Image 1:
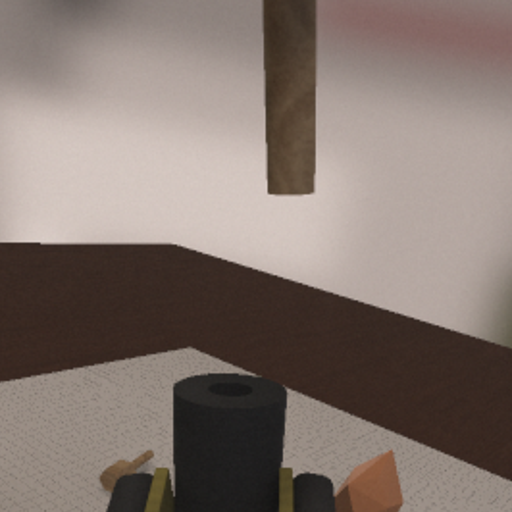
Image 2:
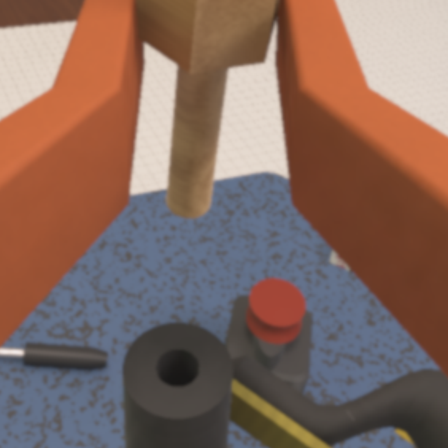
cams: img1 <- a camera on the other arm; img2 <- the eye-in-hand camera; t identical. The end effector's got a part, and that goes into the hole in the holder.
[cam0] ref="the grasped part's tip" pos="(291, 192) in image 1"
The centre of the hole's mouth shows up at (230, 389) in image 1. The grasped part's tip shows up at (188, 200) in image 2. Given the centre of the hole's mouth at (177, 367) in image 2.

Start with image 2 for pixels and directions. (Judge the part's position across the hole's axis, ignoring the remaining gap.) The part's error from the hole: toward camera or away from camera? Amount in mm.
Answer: Away from camera, 9 mm.
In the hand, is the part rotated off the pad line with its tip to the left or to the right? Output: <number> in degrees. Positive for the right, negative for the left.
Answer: -5
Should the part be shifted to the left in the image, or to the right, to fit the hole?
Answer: It should be shifted to the left.
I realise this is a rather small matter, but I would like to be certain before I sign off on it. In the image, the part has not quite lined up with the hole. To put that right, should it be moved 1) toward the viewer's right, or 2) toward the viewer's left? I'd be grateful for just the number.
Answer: 2
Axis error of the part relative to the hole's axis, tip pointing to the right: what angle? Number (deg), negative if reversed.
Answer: -3
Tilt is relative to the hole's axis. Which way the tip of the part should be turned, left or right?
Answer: It should be turned to the right.
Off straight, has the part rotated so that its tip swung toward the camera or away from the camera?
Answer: Away from the camera
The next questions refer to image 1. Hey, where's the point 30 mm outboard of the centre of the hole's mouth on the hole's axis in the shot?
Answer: (236, 191)
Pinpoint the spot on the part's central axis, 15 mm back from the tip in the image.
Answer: (290, 73)
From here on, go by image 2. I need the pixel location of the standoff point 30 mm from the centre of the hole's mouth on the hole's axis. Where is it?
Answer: (180, 241)
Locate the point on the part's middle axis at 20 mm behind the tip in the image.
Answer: (198, 111)
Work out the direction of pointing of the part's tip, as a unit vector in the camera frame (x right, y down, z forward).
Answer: [-0.08, 0.78, 0.63]
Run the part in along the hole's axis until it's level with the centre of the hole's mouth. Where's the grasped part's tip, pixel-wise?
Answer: (184, 326)
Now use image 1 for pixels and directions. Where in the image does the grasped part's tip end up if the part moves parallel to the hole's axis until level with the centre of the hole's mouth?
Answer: (278, 386)
